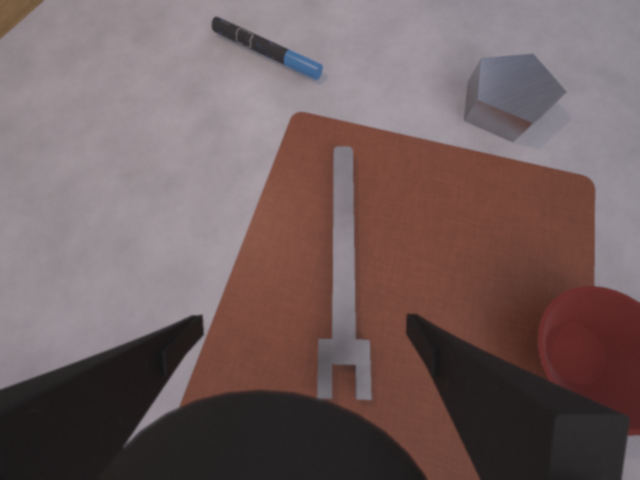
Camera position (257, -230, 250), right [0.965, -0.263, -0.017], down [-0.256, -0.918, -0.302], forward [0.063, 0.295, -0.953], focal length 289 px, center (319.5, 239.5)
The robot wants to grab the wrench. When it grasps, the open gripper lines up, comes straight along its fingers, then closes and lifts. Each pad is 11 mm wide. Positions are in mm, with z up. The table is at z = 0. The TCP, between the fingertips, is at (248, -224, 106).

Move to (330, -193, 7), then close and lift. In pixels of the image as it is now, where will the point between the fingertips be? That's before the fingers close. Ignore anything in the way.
(395, 264)

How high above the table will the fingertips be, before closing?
7 mm

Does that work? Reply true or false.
false
